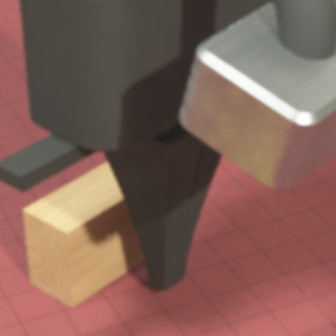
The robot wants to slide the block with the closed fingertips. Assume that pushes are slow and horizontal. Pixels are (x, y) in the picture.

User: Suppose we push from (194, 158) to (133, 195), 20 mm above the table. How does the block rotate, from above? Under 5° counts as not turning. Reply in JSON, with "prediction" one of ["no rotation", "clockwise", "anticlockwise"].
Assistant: {"prediction": "no rotation"}
